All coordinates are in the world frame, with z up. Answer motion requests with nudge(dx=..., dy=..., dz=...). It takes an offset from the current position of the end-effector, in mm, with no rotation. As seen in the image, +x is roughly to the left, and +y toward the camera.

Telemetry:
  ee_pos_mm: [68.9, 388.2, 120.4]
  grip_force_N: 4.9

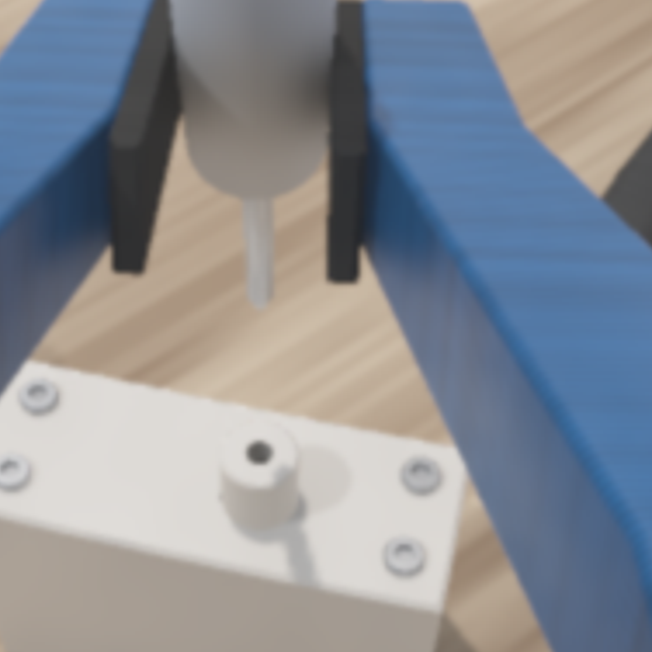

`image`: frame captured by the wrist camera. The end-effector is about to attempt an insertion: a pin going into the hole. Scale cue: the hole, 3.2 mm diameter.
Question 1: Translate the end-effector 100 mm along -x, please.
nudge(dx=-100.0, dy=0.0, dz=0.0)
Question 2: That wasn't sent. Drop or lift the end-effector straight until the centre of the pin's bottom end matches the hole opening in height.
nudge(dx=0.0, dy=0.0, dz=-23.3)
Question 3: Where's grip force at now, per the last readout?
4.9 N
